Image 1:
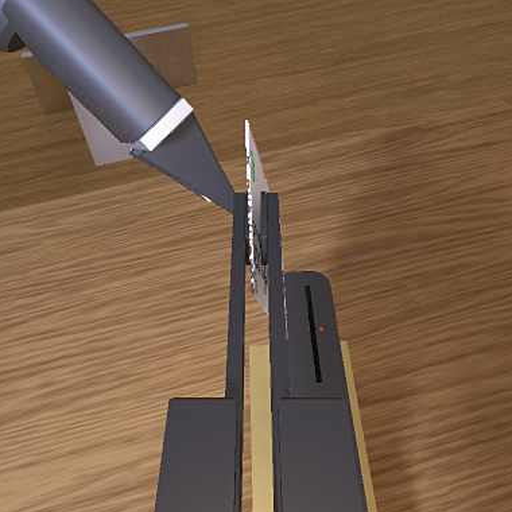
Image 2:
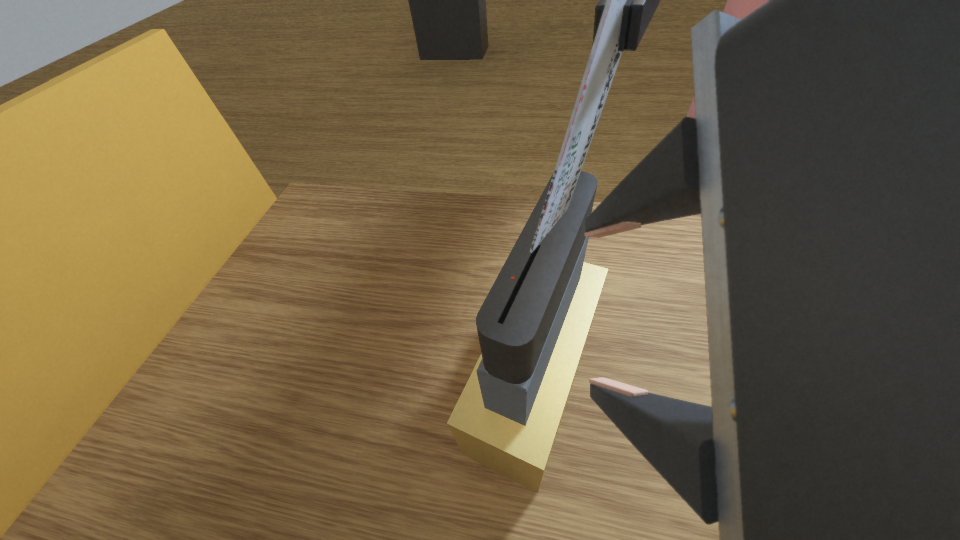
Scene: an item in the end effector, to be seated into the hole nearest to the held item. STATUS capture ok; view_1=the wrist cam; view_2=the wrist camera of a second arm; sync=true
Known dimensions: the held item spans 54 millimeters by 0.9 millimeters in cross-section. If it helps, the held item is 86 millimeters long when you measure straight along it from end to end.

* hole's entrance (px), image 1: [312, 329]
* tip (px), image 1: [283, 277]
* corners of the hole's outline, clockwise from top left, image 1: [304, 285], [309, 284], [322, 381], [316, 382]
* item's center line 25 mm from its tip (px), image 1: [276, 260]
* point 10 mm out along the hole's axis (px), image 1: [313, 318]
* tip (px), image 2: [551, 227]
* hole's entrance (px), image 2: [520, 280]
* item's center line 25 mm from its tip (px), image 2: [570, 170]
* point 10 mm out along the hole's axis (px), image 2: [520, 268]
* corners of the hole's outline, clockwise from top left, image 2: [536, 243], [540, 245], [502, 323], [497, 322]
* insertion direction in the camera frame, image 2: [0.09, 0.62, 0.78]
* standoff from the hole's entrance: 44.4 mm
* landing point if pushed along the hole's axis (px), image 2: [545, 289]
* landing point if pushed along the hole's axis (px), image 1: [285, 330]
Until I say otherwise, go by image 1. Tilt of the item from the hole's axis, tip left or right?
right
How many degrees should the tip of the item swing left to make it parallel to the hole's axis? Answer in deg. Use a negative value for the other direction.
5
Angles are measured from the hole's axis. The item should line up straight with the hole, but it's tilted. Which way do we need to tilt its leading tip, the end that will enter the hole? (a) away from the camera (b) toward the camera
b
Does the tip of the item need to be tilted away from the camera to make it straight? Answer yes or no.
no
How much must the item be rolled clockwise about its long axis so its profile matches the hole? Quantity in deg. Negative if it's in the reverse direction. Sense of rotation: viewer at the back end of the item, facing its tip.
-2
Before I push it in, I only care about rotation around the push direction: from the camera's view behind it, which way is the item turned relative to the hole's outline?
Clockwise
